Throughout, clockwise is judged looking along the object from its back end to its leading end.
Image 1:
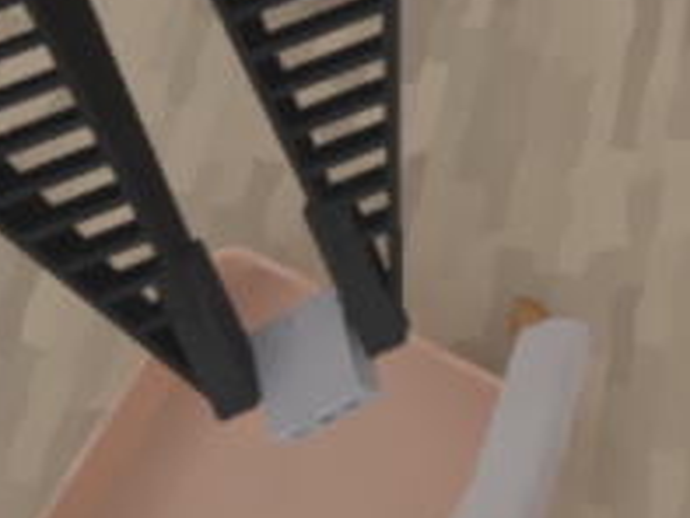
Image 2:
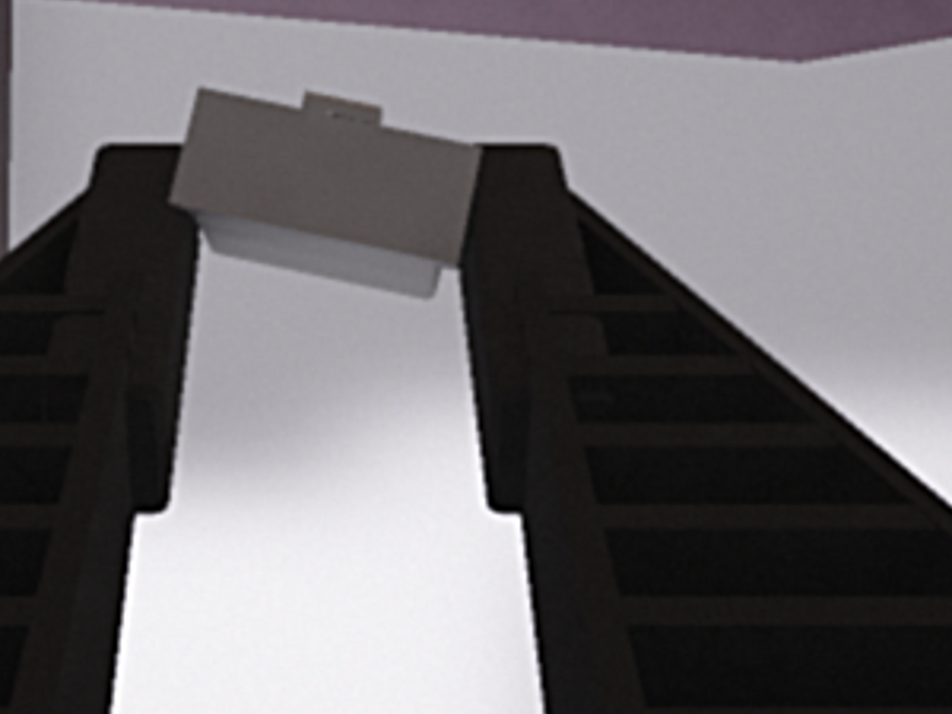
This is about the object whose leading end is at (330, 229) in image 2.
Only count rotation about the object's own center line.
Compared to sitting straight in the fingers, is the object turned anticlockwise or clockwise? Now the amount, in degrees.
clockwise, 13°

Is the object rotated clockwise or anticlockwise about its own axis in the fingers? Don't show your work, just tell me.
clockwise
